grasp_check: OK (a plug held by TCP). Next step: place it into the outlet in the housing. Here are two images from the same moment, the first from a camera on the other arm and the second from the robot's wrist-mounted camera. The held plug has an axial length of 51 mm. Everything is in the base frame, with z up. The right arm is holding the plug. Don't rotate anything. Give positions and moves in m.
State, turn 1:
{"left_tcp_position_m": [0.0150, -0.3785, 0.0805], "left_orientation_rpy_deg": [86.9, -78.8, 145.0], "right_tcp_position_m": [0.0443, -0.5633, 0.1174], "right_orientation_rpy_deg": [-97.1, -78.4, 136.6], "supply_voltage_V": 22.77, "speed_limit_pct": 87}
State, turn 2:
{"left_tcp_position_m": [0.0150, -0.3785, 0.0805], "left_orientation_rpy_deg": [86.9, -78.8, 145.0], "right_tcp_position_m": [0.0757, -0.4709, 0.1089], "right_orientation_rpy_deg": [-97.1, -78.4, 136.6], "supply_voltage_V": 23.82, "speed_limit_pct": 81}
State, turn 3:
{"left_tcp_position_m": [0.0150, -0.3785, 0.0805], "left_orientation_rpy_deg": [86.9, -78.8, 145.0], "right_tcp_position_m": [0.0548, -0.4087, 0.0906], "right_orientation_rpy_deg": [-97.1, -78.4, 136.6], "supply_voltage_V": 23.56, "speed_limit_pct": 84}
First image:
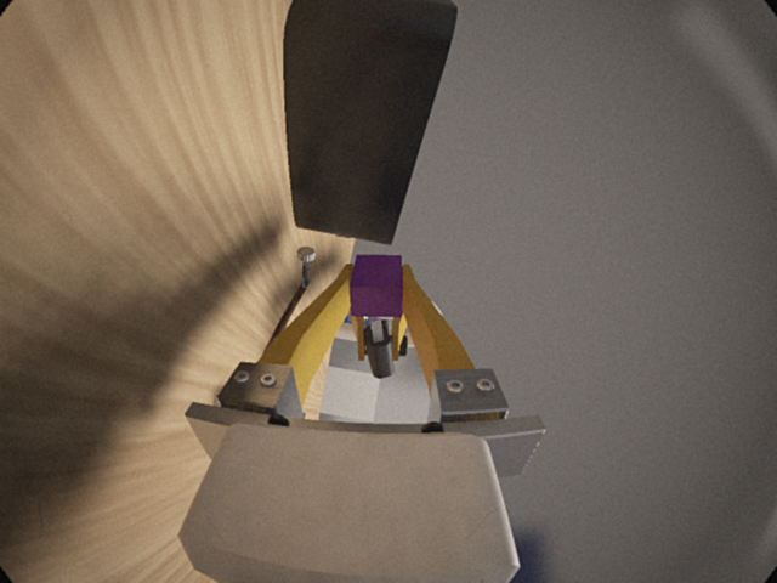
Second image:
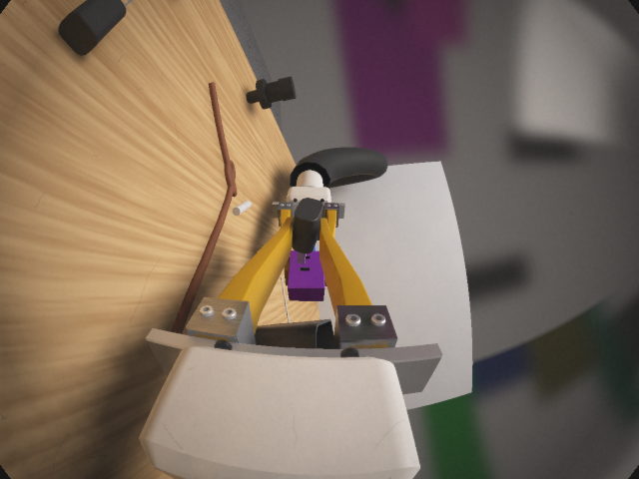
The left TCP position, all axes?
[0.0150, -0.3785, 0.0805]
